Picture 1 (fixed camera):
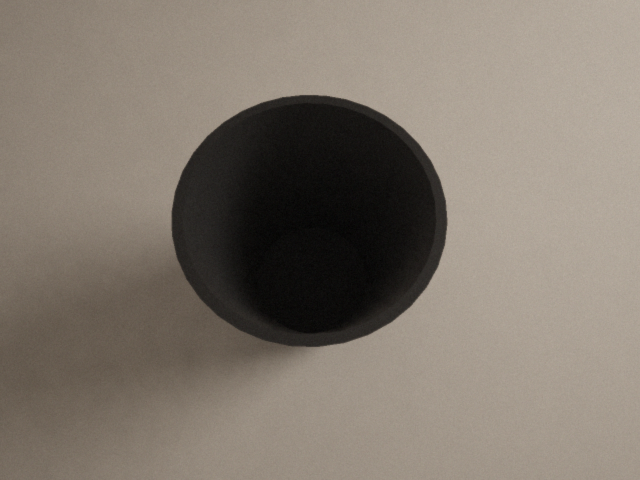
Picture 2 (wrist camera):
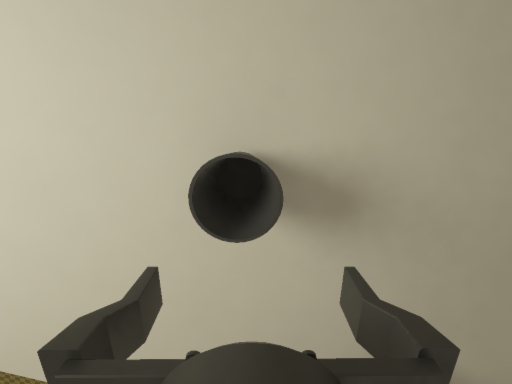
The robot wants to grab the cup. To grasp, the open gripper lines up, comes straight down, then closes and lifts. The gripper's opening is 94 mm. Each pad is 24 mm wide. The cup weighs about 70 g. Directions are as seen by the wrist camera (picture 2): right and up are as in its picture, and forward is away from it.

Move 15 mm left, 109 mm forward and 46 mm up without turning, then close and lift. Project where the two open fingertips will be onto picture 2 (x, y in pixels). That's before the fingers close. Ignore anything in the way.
[187, 194] and [288, 195]

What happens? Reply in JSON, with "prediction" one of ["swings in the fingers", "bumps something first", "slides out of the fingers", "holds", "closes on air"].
{"prediction": "holds"}
